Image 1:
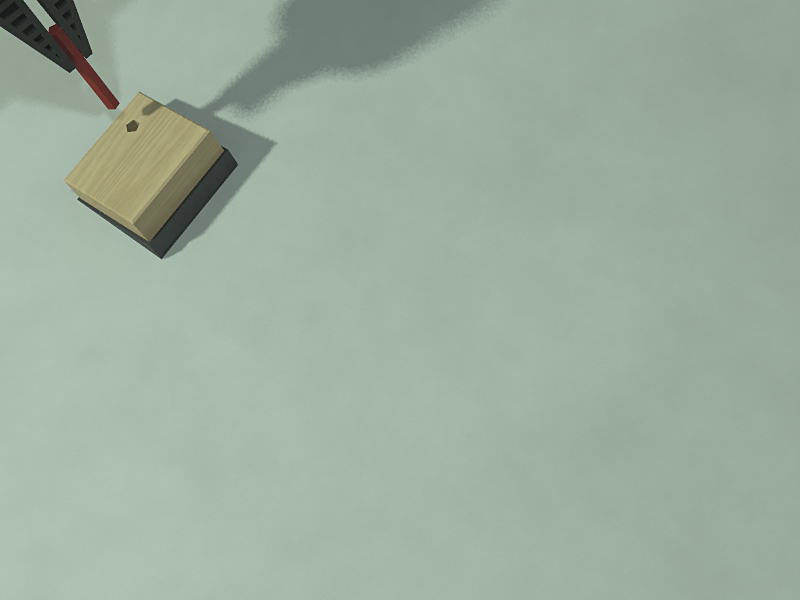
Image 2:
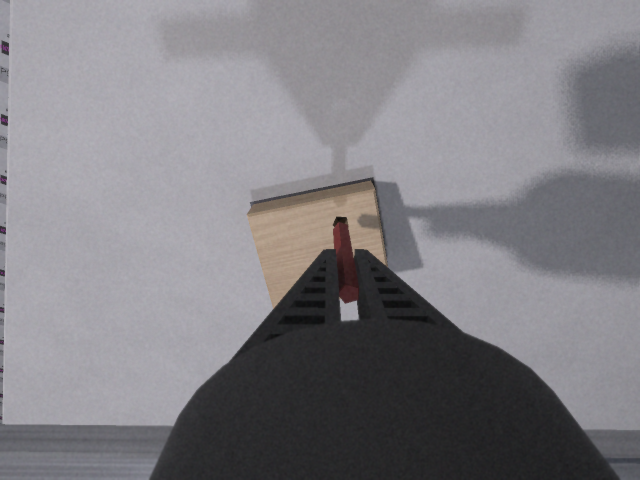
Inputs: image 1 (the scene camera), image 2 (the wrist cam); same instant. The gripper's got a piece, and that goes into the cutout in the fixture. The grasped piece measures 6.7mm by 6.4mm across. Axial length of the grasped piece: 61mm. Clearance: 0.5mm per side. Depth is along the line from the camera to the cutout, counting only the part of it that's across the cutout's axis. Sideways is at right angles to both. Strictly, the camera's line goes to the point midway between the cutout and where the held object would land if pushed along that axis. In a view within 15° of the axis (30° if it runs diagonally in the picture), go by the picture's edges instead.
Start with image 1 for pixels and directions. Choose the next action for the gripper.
Turn the piece 11 degrees counterclockwise, as seen from its rear end. Move the piece 1 mm right and 3 mm towards the camera. Then push it straight in.
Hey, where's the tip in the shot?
x=113, y=105
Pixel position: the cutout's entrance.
x=132, y=126
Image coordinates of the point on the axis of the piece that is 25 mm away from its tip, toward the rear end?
x=90, y=75
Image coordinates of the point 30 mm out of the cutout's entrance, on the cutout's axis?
x=105, y=92
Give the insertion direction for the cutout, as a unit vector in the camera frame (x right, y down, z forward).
[0.25, 0.43, 0.87]
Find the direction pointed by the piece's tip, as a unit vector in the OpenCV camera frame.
[0.25, 0.44, 0.86]
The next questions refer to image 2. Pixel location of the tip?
x=341, y=229
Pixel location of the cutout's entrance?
x=340, y=223
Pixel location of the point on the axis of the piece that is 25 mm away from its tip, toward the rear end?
x=343, y=249
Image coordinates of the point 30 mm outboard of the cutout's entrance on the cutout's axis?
x=343, y=246
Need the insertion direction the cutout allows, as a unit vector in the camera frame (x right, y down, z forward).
[0.02, -0.34, 0.94]
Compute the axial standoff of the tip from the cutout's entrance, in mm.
17
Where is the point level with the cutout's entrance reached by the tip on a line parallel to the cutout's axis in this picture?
x=339, y=217
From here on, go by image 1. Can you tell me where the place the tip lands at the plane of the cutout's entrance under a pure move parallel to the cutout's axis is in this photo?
x=128, y=124
